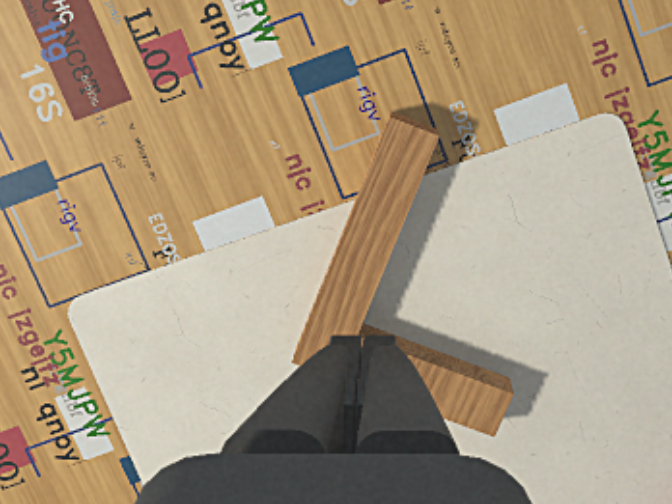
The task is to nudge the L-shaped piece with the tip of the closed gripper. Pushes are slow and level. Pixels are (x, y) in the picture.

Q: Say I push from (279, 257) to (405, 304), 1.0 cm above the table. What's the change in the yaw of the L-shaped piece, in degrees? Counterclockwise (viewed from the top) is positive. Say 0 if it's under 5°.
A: 0
